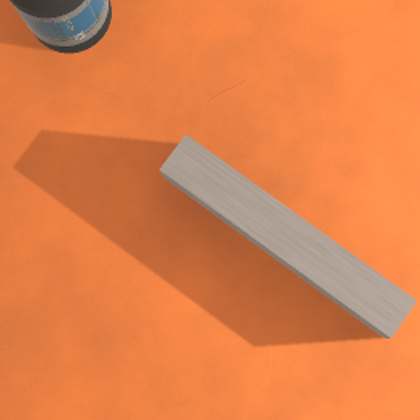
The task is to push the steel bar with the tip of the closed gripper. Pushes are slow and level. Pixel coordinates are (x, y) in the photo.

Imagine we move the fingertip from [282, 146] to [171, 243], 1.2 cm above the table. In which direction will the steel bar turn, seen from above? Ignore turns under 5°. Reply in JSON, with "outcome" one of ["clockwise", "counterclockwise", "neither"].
{"outcome": "counterclockwise"}
